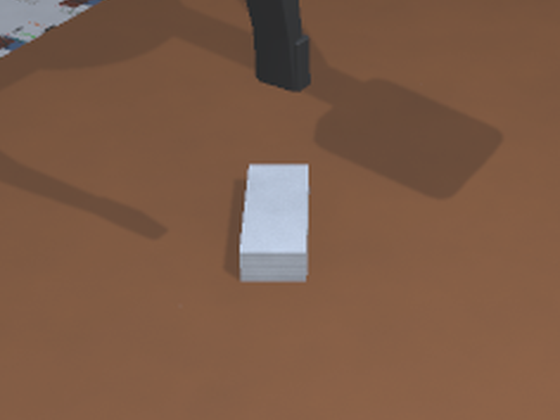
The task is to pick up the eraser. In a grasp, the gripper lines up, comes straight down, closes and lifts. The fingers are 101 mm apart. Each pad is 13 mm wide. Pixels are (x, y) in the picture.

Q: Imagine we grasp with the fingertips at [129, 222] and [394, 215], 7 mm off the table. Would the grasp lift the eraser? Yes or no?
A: Yes
